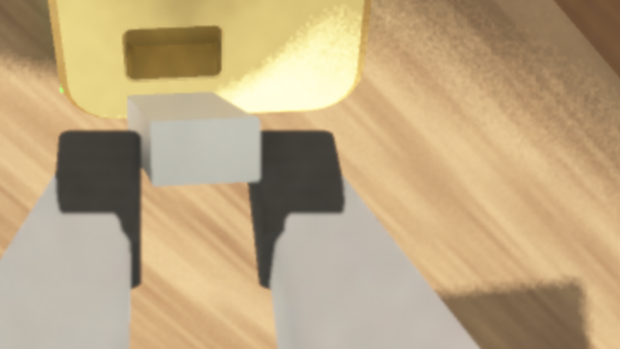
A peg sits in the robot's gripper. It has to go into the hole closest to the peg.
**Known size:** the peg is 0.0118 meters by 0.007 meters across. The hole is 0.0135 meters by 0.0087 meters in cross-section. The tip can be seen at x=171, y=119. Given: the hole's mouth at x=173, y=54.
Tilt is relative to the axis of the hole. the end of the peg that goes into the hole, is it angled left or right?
left
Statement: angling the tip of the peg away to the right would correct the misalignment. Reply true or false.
true
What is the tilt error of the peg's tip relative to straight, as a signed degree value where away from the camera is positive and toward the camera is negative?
+33°
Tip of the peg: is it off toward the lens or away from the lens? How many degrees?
Away from the lens, 33°
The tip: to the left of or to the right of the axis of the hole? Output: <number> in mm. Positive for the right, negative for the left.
-0.6
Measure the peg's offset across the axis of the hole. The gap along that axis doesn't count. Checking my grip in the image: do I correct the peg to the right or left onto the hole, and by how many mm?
Right, 0.6 mm
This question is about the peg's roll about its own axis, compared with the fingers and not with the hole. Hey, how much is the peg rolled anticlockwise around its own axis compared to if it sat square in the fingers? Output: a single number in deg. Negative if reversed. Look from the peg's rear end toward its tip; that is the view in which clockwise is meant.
2
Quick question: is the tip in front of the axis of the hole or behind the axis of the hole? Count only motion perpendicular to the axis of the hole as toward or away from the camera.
Behind
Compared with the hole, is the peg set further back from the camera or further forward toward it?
Further back
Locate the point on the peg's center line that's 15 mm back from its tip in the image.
x=188, y=135
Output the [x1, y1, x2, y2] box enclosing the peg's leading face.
[126, 91, 215, 147]
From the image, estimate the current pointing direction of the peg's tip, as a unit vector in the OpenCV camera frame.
[-0.10, -0.17, 0.98]
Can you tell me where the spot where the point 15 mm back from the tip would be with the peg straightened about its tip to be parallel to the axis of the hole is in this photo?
x=174, y=198
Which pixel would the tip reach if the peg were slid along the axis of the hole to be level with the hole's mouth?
x=169, y=69
